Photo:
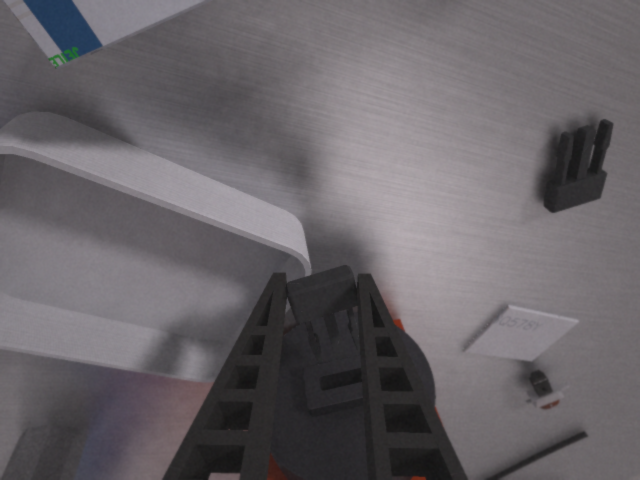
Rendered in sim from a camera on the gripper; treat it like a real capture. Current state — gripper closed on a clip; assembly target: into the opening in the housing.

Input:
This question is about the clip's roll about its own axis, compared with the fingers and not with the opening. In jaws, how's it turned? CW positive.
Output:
-13°

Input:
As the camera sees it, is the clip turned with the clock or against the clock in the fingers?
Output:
against

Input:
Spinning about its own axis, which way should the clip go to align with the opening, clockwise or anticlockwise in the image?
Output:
It should go clockwise.

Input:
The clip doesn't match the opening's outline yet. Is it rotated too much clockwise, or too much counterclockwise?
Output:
It's rotated too much counterclockwise.

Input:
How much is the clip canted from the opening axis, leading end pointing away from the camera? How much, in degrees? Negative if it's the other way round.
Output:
-7

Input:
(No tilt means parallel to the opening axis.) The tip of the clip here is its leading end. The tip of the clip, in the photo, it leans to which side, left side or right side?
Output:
right

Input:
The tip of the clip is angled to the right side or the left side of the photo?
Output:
It is angled to the right side.

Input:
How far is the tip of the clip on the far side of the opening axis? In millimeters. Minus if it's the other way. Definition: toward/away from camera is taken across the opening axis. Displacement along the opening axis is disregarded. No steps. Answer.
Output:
2.2
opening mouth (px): (344, 378)
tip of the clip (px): (338, 351)
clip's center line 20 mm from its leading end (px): (329, 317)
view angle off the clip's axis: 41°
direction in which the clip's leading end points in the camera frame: [0.20, 0.81, 0.54]
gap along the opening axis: 18.5 mm
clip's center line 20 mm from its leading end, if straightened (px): (333, 322)
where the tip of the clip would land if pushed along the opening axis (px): (343, 374)
